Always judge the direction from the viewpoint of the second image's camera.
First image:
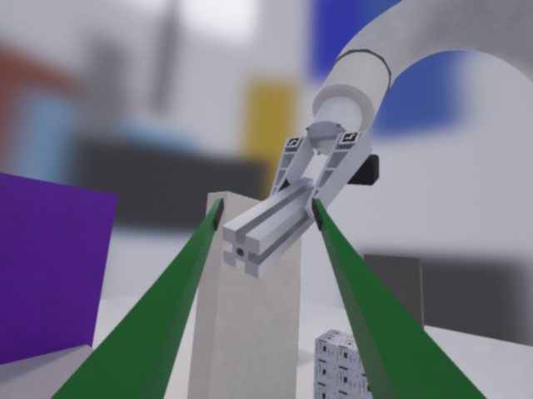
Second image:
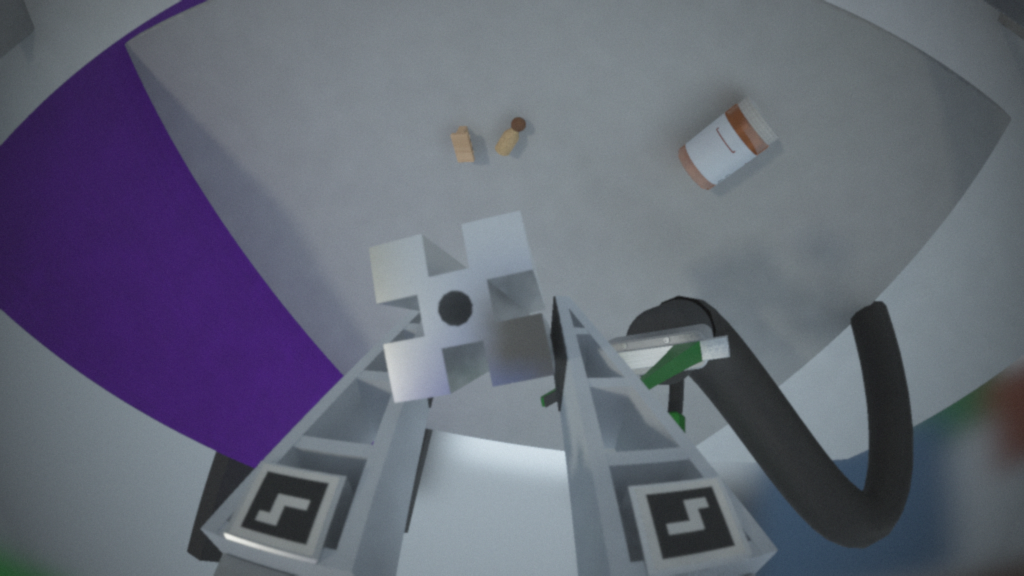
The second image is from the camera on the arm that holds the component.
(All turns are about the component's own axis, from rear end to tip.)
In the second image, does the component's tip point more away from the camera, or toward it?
away
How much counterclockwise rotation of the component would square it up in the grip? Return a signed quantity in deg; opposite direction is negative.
-13
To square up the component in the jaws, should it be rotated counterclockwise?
no
